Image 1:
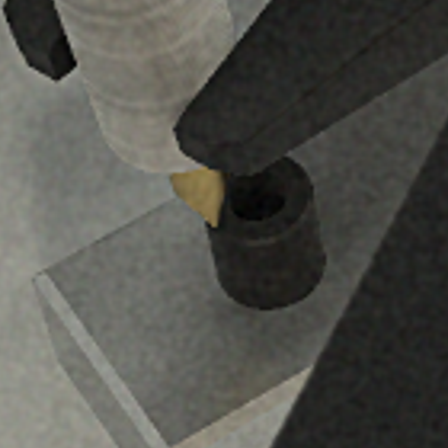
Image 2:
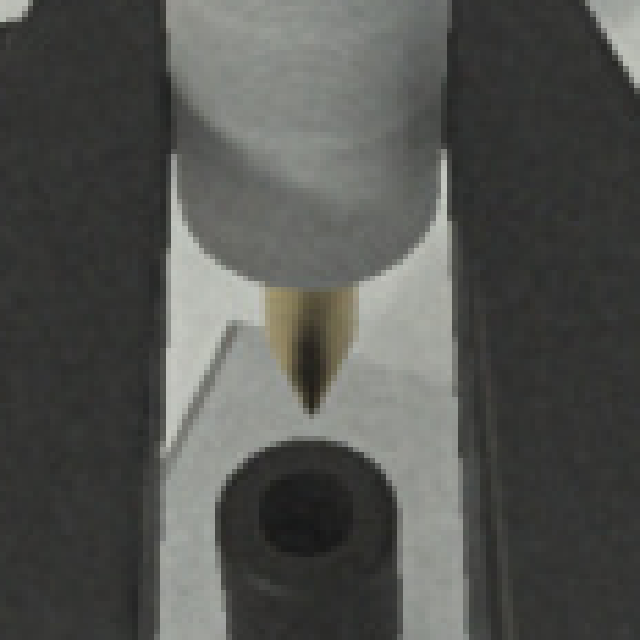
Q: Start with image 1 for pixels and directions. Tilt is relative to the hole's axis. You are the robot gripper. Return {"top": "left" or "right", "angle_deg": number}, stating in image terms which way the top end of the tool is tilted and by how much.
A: {"top": "left", "angle_deg": 3.1}
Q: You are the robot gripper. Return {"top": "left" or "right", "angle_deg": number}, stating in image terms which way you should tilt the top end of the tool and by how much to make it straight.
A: {"top": "right", "angle_deg": 3.1}
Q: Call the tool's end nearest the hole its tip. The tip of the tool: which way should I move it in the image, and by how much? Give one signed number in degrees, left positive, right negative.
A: 3.1°
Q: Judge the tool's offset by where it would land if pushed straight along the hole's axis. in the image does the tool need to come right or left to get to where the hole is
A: right
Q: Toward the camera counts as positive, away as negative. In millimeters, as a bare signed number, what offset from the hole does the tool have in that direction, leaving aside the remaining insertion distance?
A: 3
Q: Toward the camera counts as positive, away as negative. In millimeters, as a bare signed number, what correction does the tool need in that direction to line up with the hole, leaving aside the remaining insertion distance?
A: -3
